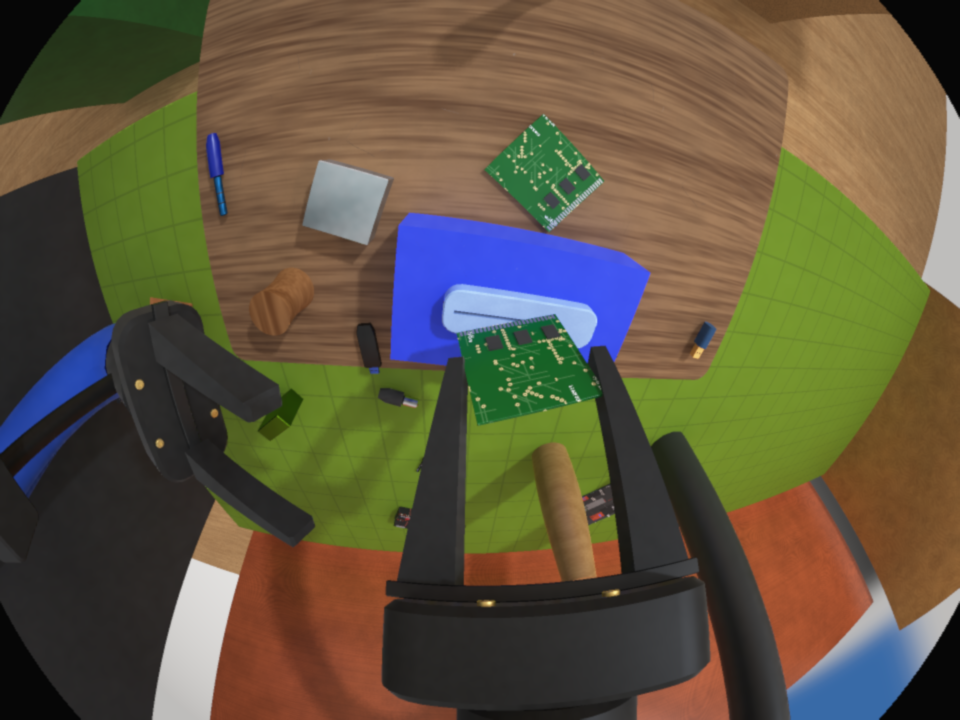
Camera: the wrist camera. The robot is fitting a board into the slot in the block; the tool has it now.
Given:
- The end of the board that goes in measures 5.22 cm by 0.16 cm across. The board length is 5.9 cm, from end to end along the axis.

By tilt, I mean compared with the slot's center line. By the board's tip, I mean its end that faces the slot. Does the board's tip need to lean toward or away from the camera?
It needs to lean away from the camera.
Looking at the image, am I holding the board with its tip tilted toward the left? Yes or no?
Yes
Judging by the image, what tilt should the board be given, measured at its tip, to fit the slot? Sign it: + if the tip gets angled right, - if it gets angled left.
6°
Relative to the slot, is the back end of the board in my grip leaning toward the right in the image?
Yes
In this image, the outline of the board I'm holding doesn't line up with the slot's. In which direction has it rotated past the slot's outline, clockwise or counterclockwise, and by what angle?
Counterclockwise, 17°.
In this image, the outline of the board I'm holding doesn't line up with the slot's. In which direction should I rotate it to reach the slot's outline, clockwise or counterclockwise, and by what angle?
Clockwise, 17°.
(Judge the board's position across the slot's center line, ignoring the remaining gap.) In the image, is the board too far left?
No
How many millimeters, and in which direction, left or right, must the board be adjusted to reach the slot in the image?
3 mm, left
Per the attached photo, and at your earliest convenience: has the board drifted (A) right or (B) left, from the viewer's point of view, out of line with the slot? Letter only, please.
A
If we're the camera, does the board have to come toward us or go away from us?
away from us
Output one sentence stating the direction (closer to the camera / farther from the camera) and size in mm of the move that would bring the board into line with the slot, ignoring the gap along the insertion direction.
Move it 5 mm farther from the camera.
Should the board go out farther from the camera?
Yes
